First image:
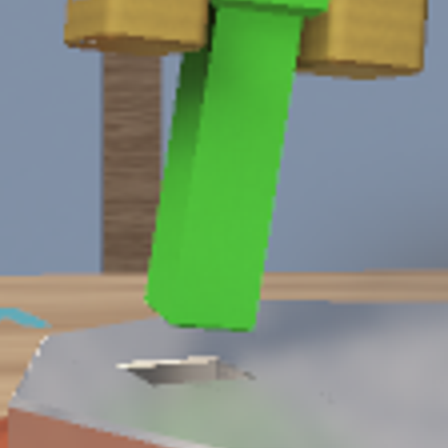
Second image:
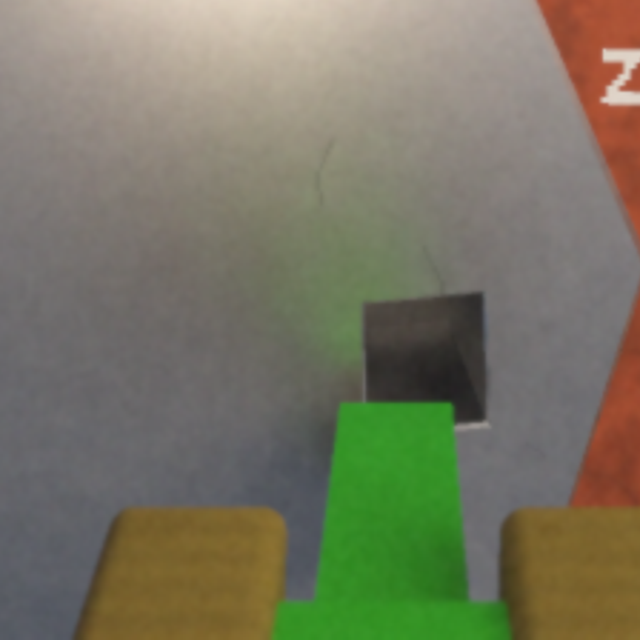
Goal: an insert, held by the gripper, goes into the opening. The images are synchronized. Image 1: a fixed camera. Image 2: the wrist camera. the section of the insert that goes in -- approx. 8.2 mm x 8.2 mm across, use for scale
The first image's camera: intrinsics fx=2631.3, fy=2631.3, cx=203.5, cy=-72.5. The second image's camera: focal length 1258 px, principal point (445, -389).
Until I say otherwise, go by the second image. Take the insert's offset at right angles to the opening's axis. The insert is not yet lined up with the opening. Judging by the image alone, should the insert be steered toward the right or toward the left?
Toward the right
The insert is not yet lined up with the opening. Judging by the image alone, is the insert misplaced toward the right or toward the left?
Toward the left
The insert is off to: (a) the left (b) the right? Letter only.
a
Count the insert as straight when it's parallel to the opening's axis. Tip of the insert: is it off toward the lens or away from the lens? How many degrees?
Away from the lens, 7°
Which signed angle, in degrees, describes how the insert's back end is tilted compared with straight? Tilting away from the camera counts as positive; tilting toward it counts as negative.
-7°
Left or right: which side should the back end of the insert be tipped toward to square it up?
Right
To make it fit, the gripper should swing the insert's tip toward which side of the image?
Left
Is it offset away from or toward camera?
Away
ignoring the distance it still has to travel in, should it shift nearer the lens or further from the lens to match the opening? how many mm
nearer the lens, 4.0 mm
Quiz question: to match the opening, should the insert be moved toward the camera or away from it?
Toward it
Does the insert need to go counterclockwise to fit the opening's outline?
Yes
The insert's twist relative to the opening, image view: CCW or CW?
CW
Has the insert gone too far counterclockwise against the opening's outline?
No
